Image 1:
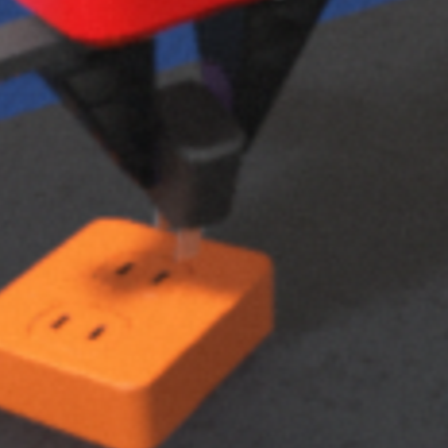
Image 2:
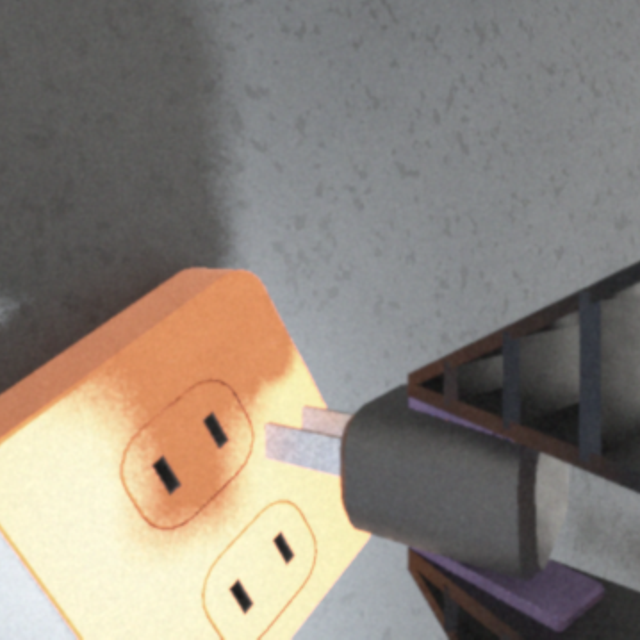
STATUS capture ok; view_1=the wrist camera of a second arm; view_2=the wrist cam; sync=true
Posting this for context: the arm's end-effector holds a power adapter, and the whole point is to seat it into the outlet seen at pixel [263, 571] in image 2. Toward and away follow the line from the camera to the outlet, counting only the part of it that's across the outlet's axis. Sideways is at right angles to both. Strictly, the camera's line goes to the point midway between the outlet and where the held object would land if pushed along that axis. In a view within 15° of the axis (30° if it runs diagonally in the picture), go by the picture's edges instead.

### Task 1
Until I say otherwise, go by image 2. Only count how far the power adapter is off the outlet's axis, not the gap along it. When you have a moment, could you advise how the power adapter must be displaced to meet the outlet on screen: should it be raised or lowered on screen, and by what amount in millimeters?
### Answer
Lowered, 24.6 mm

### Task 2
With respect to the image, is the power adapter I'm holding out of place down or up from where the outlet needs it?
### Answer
up

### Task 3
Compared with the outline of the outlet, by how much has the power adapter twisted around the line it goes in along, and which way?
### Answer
Clockwise, 29.7°.

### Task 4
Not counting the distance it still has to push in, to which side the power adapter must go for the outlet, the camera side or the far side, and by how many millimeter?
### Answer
To the far side, 23.5 mm.

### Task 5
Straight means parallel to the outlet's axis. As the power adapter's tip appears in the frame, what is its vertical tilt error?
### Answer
Tip tilted down

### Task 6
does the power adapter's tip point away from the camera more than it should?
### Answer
no
